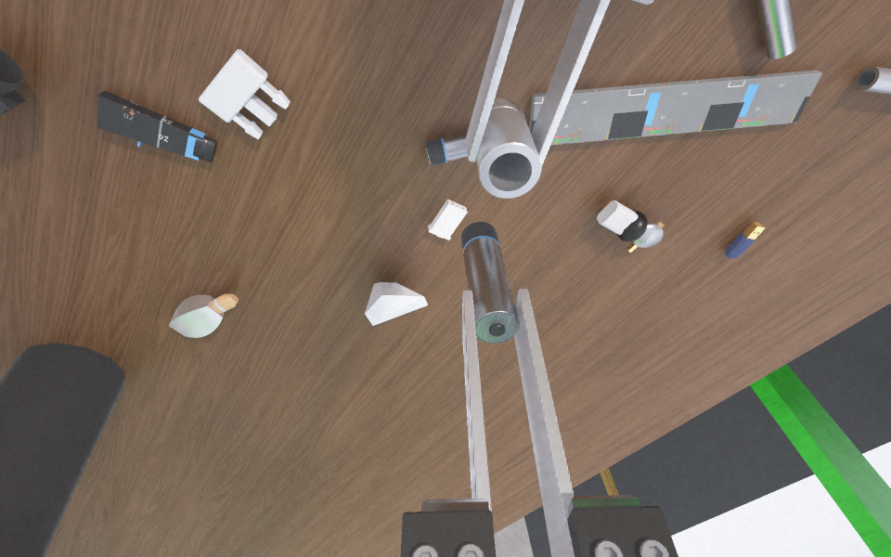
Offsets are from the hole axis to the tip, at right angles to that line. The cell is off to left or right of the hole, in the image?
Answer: Left
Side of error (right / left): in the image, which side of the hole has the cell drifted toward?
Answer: Left
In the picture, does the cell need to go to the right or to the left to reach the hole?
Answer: It needs to go to the right.
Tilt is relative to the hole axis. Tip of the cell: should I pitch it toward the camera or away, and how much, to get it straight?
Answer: Toward, 2°
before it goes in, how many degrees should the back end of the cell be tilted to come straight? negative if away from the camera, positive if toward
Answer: -2°
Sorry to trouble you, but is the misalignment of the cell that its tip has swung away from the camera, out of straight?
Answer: Yes
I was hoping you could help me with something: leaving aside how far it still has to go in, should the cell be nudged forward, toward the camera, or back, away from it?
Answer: forward
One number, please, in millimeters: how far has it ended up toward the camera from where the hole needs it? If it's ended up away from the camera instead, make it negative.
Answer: -21.6 mm
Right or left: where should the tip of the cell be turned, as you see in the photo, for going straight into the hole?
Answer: right
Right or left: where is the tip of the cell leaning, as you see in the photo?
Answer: left
